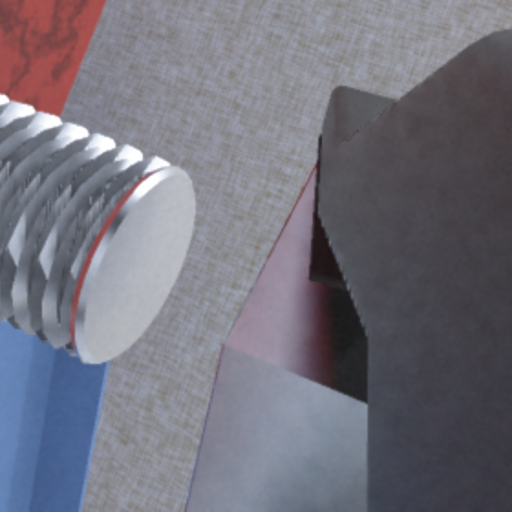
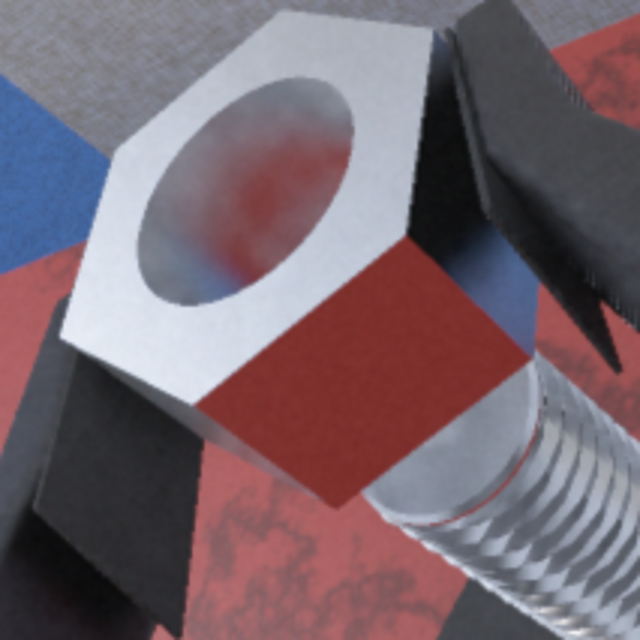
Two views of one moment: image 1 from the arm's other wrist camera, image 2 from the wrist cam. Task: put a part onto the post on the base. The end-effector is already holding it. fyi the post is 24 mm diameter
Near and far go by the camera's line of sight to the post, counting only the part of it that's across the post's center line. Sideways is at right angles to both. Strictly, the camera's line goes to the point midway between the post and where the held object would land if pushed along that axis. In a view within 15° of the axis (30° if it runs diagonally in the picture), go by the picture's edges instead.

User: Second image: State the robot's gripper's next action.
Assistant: Swing the part's back end 3° toward the viewer, pivoting on its leading end. Move the part 4.5 mm toward the bottom of the picture and 2.3 mm toward the viewer. Then guide it straight on.
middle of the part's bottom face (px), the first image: (274, 332)
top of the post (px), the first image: (144, 266)
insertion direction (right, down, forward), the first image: [-0.90, -0.31, 0.29]
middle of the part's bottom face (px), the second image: (370, 302)
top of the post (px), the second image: (437, 415)
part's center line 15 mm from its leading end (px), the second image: (277, 219)
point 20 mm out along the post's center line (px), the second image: (327, 328)
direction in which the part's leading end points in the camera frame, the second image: [0.58, 0.56, 0.59]
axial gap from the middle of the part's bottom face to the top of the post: 15.4 mm
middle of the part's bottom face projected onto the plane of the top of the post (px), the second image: (451, 370)
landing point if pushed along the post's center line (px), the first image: (156, 279)
